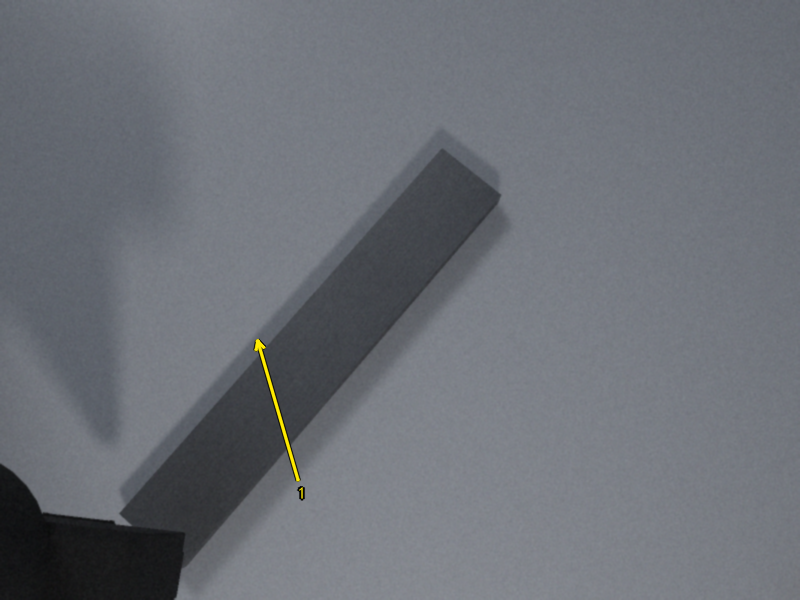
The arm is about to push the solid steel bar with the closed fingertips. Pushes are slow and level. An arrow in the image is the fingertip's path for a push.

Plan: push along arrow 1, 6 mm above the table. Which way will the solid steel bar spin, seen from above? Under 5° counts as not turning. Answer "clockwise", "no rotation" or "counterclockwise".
clockwise
